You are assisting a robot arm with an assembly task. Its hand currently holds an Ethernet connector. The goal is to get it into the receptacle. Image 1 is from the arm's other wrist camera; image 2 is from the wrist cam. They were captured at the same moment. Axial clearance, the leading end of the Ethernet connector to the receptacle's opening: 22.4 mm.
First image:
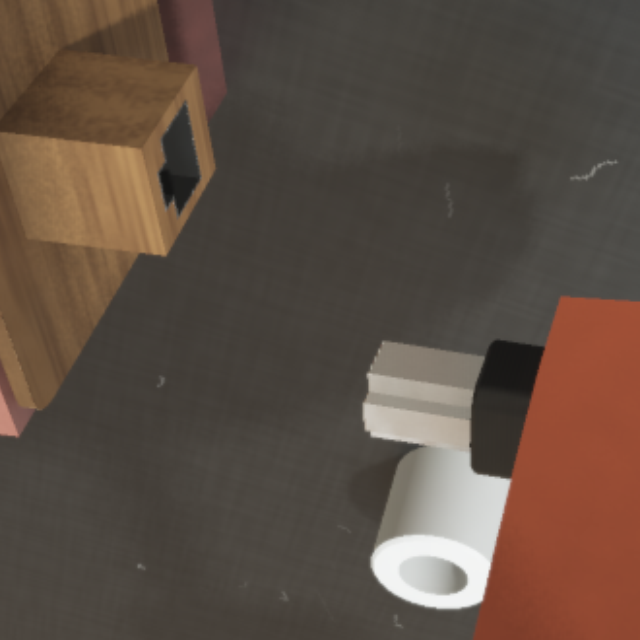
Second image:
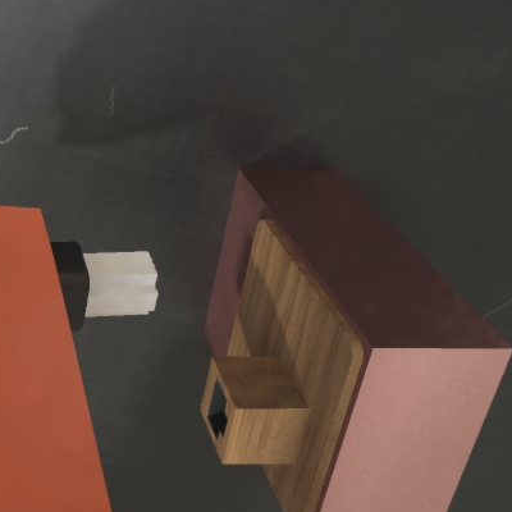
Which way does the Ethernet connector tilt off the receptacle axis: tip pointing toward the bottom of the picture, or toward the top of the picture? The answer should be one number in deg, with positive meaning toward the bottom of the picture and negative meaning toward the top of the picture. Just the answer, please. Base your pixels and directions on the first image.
-2

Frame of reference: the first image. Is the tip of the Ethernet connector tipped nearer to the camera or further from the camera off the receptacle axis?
Further

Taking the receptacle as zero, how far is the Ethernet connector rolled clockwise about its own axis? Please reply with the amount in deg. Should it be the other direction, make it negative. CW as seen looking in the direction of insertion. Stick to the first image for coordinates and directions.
8

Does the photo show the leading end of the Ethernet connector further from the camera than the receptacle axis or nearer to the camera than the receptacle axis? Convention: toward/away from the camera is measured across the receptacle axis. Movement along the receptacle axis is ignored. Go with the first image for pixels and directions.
Further

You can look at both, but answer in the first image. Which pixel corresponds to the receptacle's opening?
[181, 159]

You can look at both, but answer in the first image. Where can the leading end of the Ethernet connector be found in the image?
[376, 388]

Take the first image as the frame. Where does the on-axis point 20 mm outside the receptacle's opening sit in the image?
[344, 179]

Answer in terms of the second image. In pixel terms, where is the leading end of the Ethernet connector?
[148, 282]

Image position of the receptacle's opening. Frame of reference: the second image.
[217, 409]

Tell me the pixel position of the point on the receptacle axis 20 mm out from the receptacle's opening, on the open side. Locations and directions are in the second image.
[134, 409]

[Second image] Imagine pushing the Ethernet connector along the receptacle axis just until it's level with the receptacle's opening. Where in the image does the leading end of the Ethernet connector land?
[250, 284]

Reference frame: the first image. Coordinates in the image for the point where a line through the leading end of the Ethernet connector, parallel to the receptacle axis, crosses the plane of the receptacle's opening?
[218, 368]
